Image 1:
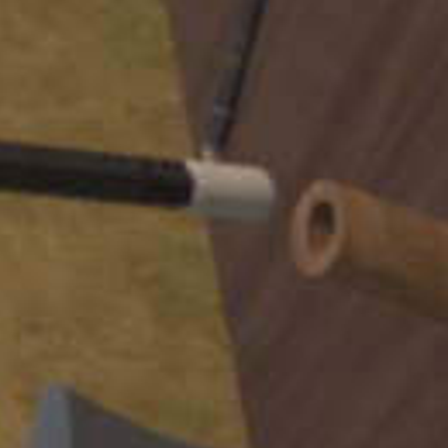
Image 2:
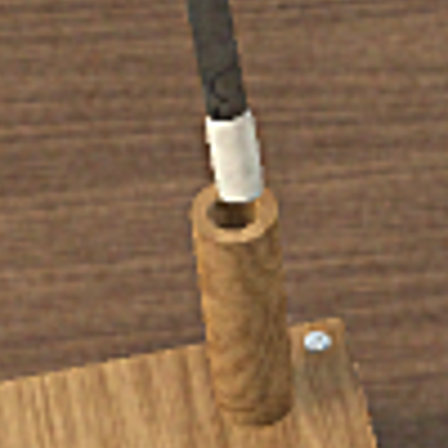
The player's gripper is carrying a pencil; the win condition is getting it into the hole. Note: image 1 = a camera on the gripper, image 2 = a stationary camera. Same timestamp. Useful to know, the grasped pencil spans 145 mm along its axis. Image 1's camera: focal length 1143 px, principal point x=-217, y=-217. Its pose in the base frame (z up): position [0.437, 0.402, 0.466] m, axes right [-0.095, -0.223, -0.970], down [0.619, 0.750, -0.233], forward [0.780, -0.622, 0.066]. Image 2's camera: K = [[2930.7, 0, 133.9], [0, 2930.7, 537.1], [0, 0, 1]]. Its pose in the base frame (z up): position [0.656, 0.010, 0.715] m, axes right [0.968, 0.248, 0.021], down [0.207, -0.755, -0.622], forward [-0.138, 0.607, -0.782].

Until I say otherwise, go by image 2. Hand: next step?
Swing the pencil's tail end 3.6° right and 19.6° towards the camera, pivoting on its leading end. Shift the pencil 1.6 mm left and 4.0 mm away from the camera. Then slide it straight in.

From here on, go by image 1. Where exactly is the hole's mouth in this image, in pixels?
x=317, y=227

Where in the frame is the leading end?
x=261, y=194

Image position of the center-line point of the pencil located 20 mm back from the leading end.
x=147, y=182

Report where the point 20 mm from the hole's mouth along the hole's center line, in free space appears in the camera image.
x=185, y=178

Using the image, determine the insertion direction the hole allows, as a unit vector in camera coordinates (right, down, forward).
[0.94, 0.34, -0.01]

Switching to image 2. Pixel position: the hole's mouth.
x=233, y=210

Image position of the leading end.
x=242, y=196

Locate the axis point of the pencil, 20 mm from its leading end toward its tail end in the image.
x=221, y=78

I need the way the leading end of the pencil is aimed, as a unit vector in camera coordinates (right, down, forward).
[0.18, 0.82, 0.54]

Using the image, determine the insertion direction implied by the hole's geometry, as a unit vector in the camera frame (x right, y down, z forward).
[0.11, 0.60, 0.79]

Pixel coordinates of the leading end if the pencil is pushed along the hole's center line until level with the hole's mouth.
x=246, y=227

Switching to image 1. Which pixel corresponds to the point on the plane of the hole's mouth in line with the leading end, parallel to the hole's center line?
x=306, y=210
